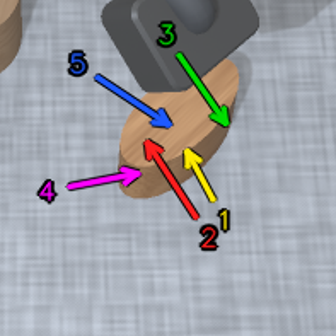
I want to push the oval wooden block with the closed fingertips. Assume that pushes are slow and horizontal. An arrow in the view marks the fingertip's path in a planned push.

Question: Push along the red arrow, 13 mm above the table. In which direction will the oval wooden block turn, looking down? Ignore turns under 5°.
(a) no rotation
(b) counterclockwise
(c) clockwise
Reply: c
